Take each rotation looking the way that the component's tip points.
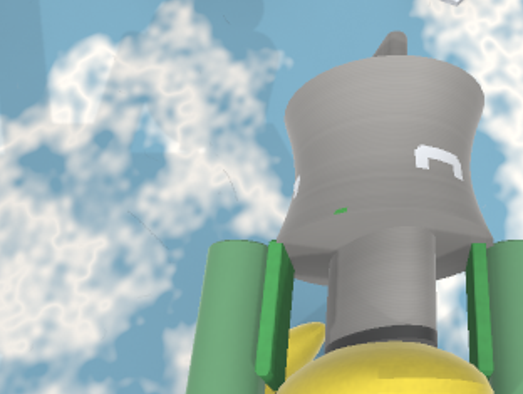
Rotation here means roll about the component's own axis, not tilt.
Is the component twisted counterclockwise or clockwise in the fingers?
clockwise
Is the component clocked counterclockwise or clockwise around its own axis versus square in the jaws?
clockwise
